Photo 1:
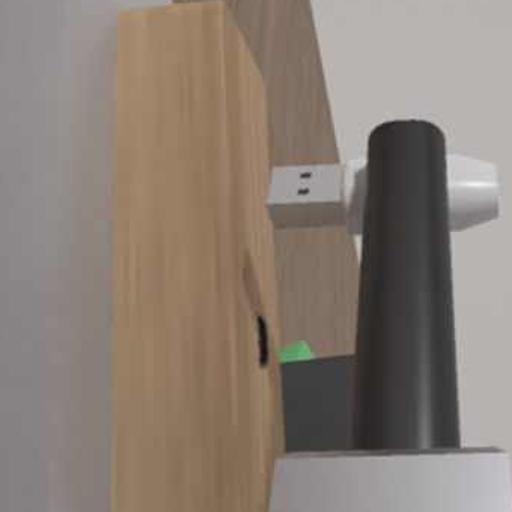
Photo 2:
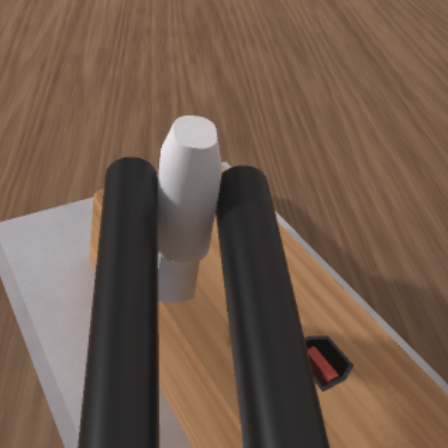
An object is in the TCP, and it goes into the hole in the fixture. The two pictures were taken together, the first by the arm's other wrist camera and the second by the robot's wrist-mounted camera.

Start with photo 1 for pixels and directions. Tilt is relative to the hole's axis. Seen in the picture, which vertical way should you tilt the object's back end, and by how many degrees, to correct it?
Up, 4°
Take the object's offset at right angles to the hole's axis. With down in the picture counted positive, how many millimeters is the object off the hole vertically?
-23.2 mm
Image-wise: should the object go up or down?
Down
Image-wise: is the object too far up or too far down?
Too far up
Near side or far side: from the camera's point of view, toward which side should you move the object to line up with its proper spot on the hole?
Far side
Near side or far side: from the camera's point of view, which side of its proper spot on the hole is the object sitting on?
Near side
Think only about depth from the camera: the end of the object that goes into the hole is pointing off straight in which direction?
Away from the camera
